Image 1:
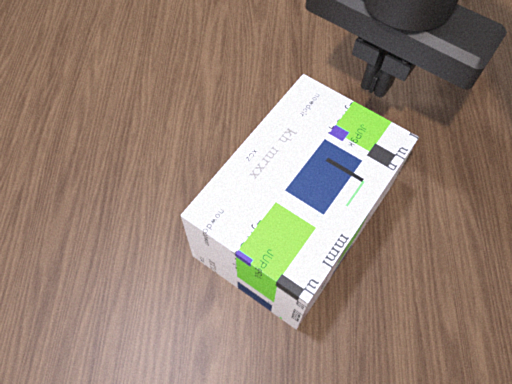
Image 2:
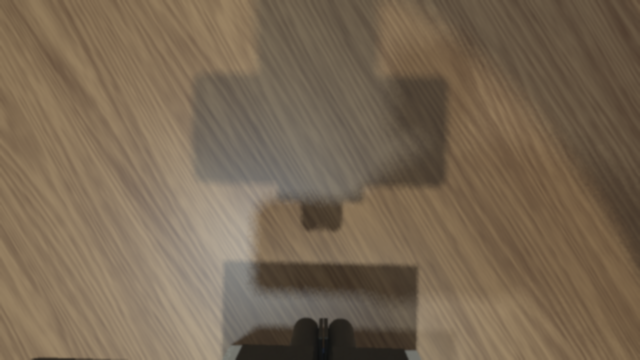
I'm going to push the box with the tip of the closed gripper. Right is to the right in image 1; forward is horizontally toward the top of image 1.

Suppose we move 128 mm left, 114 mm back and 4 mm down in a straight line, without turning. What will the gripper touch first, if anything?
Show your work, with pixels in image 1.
Path of the gripper's tip: (376, 84) to (206, 218)
Height above the table: 71 mm to 67 mm
After 21 mm, a finger hits the box at (351, 106).
Answer: The box
